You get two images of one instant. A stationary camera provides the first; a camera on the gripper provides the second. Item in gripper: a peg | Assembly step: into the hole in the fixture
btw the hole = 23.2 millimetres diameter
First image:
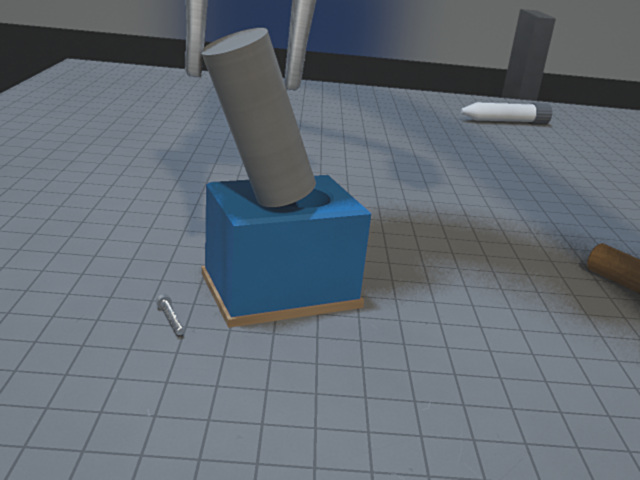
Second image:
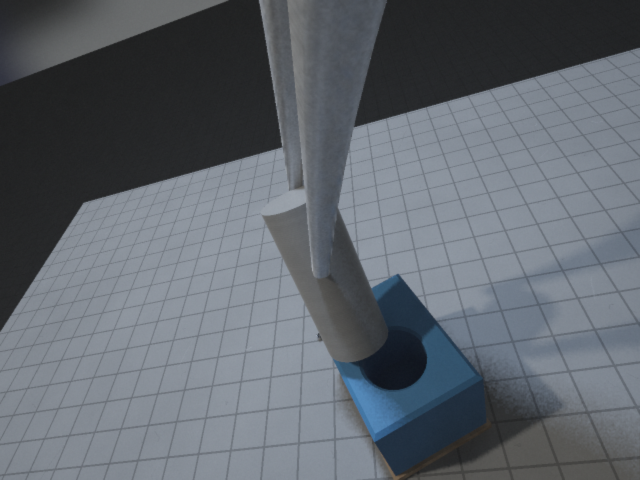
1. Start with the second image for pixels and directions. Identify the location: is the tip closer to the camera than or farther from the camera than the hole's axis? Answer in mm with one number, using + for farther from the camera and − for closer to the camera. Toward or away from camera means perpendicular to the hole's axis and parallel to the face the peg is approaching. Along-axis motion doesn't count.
8.6
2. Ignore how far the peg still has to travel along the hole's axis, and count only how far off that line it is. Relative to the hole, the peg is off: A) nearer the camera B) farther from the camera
B
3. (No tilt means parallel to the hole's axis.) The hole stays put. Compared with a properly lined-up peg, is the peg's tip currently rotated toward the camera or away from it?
The tip is rotated 22° toward the camera.
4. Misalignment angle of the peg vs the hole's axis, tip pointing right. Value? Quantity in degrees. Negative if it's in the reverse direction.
0
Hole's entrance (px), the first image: (301, 194)
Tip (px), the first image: (286, 190)
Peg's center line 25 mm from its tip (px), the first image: (265, 129)
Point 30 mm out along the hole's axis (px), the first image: (307, 119)
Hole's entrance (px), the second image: (393, 357)
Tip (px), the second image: (357, 339)
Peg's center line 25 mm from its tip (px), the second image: (332, 282)
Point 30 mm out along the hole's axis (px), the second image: (375, 309)
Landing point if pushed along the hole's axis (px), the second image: (361, 347)
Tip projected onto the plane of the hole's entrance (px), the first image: (285, 204)
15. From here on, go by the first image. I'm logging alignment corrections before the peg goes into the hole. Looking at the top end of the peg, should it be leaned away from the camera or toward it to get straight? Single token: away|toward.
away
